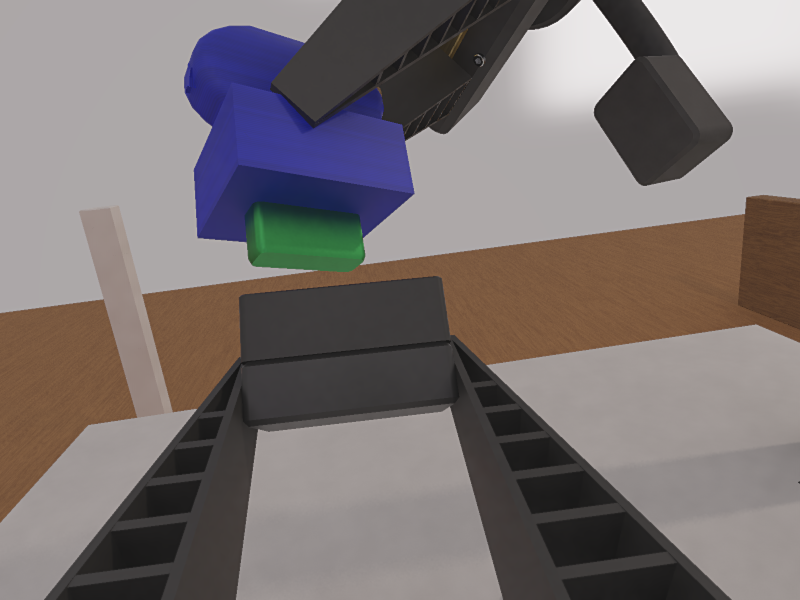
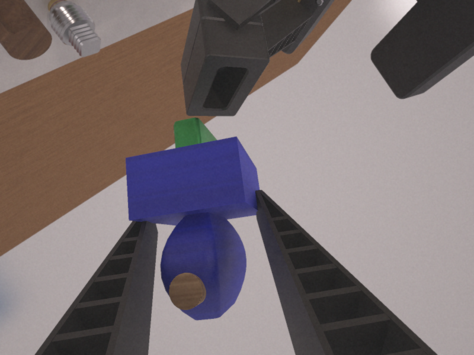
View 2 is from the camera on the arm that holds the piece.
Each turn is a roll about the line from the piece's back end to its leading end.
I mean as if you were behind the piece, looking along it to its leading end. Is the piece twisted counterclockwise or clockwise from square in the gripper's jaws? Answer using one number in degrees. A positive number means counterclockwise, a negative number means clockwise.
15
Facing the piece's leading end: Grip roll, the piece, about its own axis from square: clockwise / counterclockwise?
clockwise
